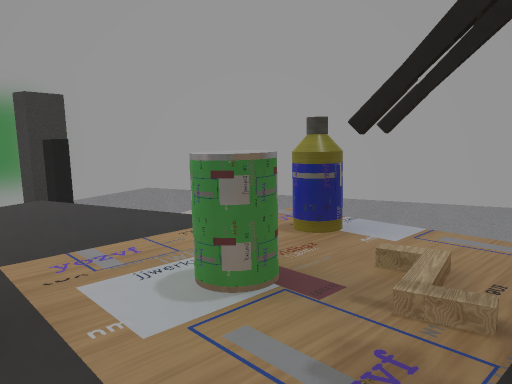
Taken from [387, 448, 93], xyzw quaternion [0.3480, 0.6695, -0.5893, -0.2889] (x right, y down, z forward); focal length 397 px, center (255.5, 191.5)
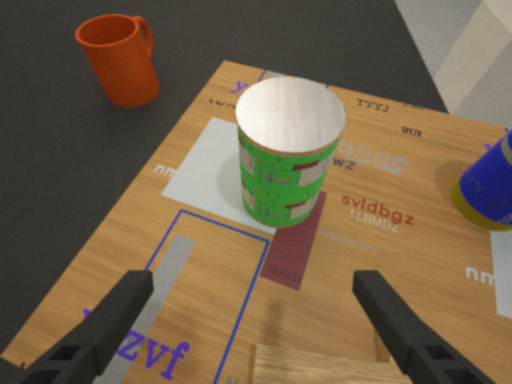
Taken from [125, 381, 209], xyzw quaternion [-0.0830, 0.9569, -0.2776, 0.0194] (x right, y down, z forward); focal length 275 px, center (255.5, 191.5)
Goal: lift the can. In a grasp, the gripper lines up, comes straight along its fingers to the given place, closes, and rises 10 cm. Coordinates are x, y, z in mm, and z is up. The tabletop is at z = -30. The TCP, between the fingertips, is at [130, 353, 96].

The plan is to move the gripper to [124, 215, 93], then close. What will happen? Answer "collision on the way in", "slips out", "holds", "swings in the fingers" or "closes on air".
closes on air

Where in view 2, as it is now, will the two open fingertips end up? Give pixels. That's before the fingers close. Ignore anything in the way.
[237, 78] and [355, 79]

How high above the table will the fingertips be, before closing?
123 mm

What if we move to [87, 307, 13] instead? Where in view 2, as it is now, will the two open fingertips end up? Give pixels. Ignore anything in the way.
[267, 257] and [376, 257]

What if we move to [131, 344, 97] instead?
[156, 258] and [348, 258]
